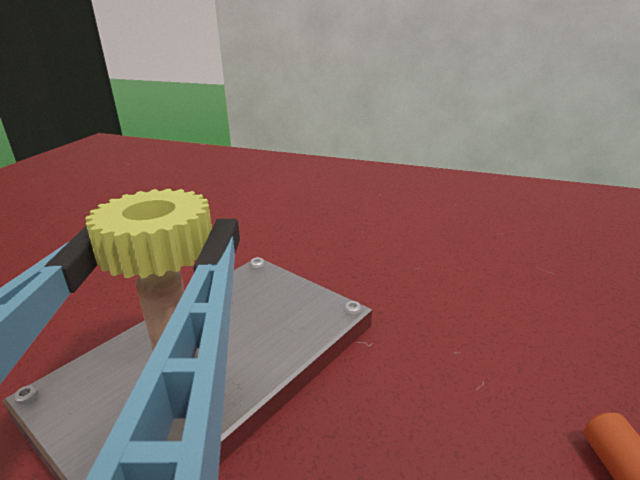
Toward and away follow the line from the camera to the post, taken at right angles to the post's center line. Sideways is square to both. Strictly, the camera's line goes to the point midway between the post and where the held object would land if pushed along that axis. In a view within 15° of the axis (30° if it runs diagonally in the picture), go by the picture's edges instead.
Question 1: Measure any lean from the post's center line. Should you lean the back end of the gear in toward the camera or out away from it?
toward
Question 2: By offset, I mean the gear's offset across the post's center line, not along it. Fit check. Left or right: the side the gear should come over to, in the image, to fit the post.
Left
